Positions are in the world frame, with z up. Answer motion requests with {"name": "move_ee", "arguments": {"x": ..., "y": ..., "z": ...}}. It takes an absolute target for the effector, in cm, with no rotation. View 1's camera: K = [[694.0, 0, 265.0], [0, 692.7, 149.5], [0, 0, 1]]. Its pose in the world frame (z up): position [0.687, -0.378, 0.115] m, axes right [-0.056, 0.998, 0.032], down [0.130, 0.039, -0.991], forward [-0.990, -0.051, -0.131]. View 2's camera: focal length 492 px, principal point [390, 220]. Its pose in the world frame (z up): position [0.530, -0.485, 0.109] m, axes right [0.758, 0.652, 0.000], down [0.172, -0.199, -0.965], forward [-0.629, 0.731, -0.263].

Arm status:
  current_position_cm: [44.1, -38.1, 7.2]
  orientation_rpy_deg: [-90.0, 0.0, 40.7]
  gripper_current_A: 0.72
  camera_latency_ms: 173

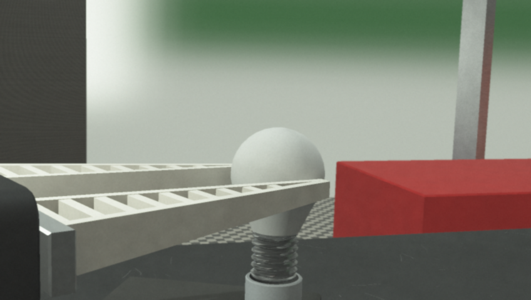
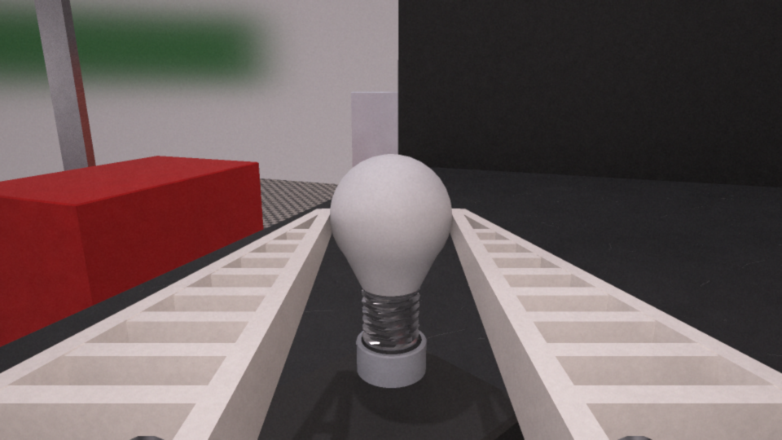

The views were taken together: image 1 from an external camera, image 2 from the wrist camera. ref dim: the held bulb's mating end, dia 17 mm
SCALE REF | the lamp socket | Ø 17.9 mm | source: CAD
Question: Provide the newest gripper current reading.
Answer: 0.72 A

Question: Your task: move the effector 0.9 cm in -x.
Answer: {"name": "move_ee", "arguments": {"x": 43.2, "y": -38.1, "z": 7.2}}

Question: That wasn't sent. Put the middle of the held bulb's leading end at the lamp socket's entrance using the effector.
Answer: {"name": "move_ee", "arguments": {"x": 44.1, "y": -38.1, "z": 7.2}}
